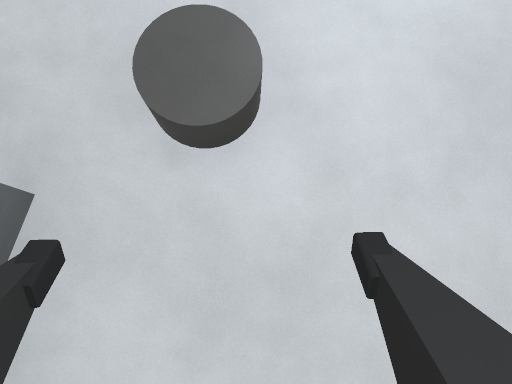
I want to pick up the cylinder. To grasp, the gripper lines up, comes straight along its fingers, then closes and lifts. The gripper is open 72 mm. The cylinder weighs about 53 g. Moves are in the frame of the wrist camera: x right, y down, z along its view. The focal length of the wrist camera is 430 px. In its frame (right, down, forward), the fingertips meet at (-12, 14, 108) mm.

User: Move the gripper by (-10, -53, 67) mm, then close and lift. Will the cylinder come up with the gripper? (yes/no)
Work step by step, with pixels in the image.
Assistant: Open fingertips: (113, 96) and (291, 93)
Their height above the table: 18 mm
Way in: clear.
The fingers overlap it by 19 mm from their tips.
Width at the pads: 47 mm
Once gripped, the pads press on it about 10° from head-on.
Weight: about 53 g
Center of mass: (202, 80)
The pads can hold that.
Answer: yes

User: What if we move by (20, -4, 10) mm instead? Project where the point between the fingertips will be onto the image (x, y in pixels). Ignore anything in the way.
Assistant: (284, 227)
